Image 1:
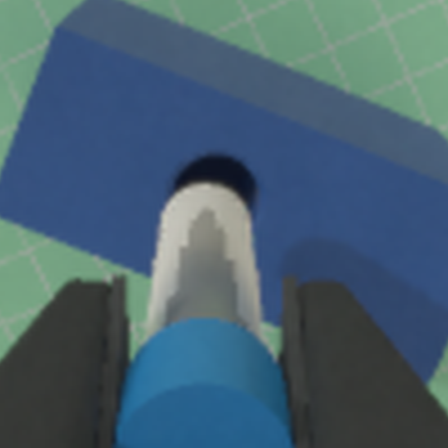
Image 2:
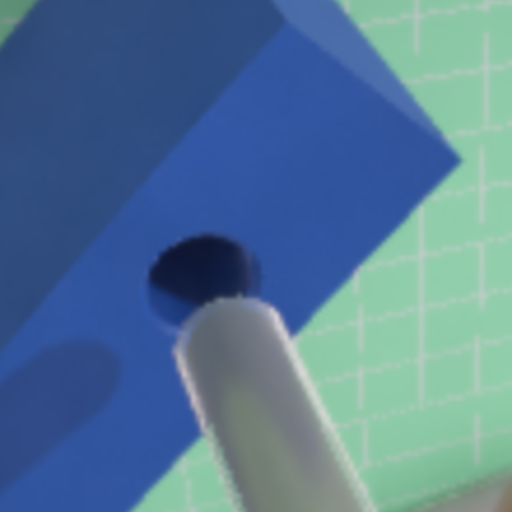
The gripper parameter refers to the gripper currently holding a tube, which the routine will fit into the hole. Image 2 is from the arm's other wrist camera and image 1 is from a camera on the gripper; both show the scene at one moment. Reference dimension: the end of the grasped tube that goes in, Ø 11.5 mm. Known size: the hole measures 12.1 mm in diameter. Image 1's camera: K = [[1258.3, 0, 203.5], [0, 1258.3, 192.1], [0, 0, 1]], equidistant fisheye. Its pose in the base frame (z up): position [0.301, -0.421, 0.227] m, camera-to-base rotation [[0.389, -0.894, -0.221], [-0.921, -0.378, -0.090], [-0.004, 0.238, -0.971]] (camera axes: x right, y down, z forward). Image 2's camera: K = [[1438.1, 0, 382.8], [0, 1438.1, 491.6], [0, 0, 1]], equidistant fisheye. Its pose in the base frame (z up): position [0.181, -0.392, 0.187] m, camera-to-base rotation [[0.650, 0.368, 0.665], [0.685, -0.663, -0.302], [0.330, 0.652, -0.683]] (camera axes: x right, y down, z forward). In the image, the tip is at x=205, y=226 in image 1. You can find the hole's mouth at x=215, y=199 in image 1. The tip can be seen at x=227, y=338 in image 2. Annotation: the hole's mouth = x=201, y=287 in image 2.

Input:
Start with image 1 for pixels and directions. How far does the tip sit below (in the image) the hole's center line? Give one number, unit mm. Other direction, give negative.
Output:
1
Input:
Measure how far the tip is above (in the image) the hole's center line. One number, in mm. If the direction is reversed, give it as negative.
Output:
-1
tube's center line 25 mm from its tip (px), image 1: x=205, y=287
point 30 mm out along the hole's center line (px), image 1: x=217, y=263
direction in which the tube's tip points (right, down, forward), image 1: [0.00, -0.24, 0.97]
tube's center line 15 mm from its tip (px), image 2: x=267, y=429
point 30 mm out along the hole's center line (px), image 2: x=276, y=462
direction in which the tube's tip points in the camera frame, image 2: [-0.33, -0.65, 0.68]
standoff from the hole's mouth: 12 mm
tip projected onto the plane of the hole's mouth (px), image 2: x=200, y=275
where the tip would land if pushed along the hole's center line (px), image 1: x=205, y=203
